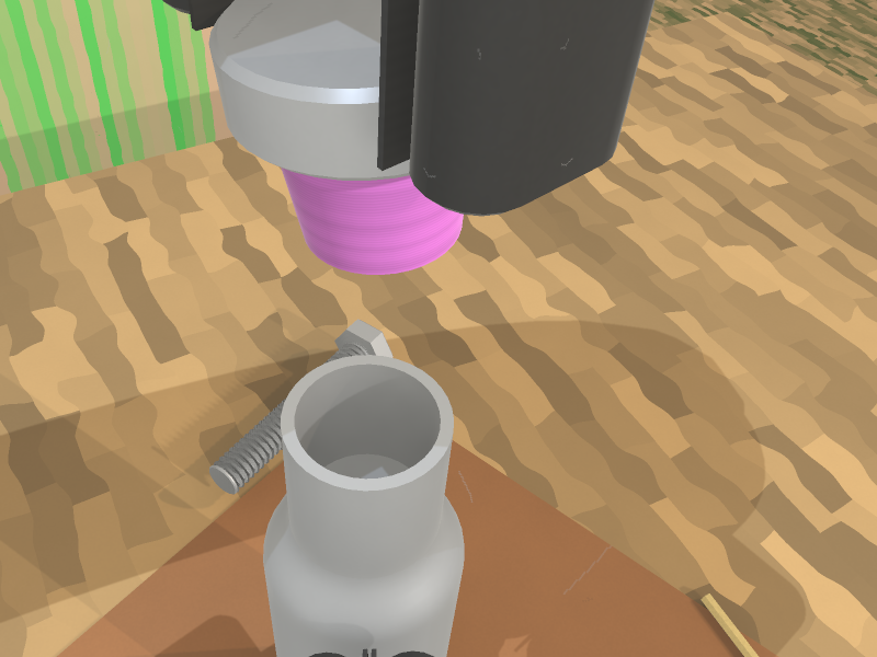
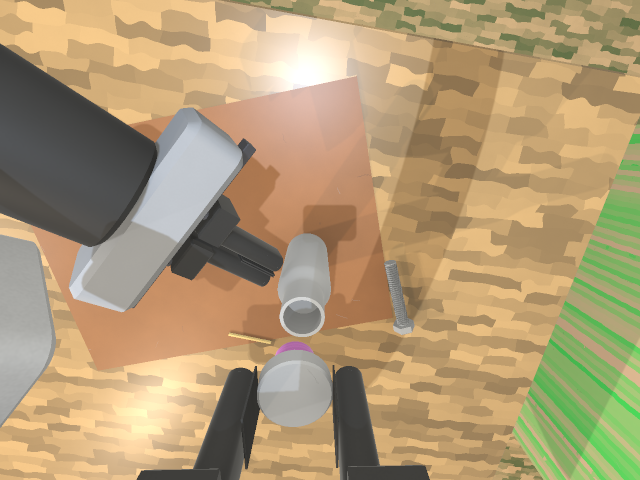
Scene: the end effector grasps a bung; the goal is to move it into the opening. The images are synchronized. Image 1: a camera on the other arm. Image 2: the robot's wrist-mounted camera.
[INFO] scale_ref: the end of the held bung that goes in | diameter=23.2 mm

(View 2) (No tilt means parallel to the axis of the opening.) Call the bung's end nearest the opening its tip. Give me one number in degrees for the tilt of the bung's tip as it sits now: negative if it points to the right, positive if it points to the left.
+4°

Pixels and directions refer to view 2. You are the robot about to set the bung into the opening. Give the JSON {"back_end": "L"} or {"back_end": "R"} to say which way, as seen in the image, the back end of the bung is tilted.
{"back_end": "R"}

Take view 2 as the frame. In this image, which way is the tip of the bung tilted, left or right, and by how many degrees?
Left, 4 degrees

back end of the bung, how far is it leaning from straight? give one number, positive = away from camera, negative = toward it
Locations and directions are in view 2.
-4°

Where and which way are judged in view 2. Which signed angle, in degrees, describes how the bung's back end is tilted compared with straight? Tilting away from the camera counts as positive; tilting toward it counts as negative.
-4°

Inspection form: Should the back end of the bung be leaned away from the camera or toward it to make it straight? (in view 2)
The back end should be leaned 4° away from the camera.

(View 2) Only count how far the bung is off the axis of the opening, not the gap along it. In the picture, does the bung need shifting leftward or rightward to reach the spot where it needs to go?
It needs shifting rightward.

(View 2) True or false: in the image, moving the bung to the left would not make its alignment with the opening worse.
False
